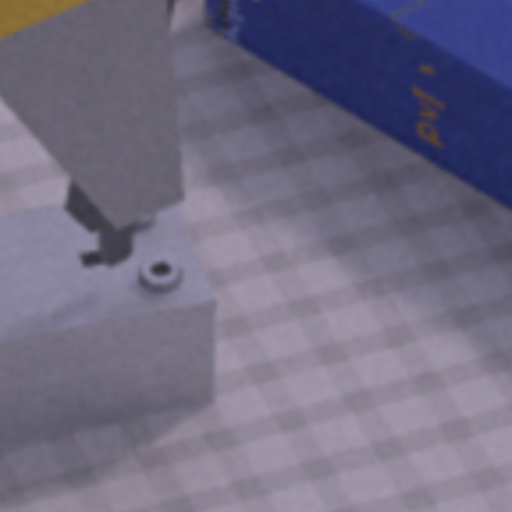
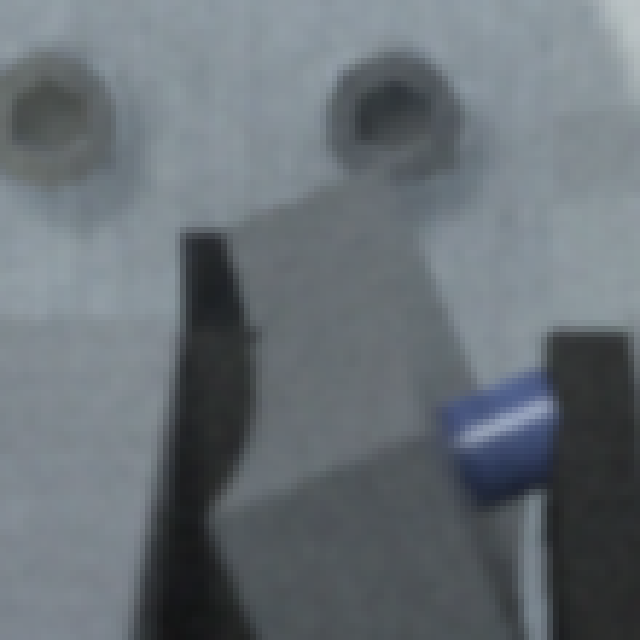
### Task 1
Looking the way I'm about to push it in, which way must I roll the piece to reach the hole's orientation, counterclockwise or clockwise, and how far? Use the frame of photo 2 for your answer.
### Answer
Clockwise, 22.2°.
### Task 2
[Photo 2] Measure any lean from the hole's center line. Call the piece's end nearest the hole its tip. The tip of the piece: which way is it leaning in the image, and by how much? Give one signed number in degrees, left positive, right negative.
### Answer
2.0°
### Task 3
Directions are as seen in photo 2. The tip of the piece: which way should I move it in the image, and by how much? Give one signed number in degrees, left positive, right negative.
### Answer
-2.0°
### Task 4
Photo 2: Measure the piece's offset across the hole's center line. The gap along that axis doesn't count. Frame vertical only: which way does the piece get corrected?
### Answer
Toward the bottom
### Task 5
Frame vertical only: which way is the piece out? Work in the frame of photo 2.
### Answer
Toward the top
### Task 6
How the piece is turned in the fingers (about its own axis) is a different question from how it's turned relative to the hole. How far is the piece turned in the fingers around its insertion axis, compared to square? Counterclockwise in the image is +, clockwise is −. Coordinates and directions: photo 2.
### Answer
22.2°
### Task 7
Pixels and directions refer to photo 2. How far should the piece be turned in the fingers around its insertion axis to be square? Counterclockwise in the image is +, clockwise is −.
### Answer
-22.2°
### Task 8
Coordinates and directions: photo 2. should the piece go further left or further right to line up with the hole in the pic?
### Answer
further left
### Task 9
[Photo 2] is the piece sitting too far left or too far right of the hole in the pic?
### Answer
too far right
